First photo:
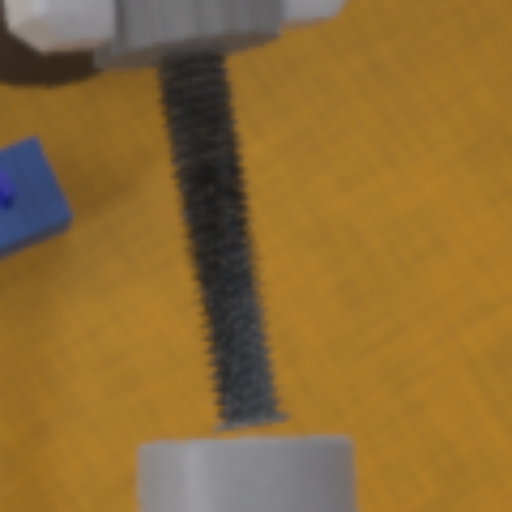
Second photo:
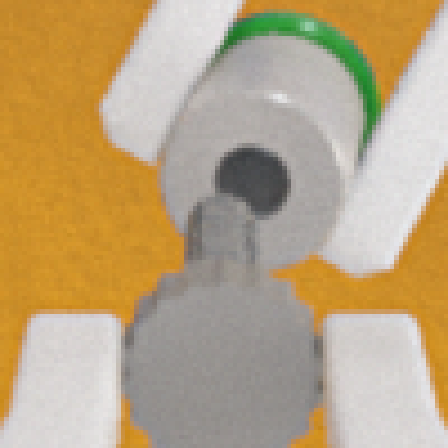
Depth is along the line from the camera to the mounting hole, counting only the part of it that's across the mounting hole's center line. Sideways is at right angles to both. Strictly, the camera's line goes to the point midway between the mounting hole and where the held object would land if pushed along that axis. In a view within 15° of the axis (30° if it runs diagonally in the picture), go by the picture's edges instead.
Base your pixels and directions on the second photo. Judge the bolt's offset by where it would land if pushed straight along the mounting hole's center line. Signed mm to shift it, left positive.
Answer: -1.0 mm

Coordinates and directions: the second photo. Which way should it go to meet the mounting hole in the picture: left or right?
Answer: Right

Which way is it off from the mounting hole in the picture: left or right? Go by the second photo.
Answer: Left

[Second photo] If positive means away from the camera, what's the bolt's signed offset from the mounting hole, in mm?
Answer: +4.2 mm

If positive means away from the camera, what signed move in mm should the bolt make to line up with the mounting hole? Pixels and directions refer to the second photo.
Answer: -4.2 mm

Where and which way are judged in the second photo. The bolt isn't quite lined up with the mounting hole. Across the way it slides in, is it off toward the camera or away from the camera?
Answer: away

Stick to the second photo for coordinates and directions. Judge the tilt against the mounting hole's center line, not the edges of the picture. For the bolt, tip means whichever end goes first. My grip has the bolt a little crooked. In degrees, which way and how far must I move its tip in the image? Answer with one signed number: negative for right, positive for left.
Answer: -7°

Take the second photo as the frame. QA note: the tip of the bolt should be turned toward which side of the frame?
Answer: Right
